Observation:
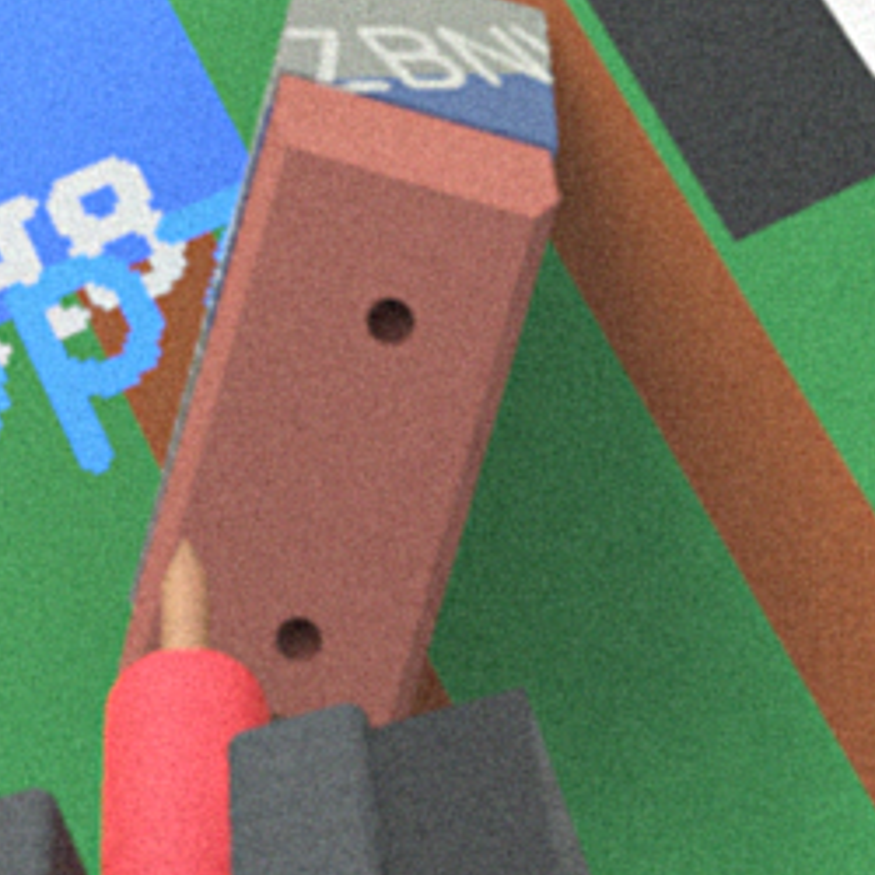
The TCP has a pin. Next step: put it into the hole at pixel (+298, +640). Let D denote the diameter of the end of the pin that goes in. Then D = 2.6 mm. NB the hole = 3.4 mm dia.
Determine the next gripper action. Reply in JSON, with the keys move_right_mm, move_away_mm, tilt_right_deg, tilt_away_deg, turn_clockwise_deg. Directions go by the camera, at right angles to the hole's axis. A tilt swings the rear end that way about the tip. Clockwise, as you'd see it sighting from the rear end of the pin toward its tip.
{"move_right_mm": 7.9, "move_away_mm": 19.0, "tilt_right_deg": -7, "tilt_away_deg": -13, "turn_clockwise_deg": 0}
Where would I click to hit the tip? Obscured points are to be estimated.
x=185, y=541
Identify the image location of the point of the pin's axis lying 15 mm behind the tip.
x=187, y=720
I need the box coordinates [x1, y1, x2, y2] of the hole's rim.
[274, 616, 322, 663]
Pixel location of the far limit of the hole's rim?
x=295, y=663
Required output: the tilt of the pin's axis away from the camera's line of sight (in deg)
36
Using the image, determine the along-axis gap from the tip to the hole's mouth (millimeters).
31.9
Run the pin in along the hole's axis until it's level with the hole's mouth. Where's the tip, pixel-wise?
x=223, y=359
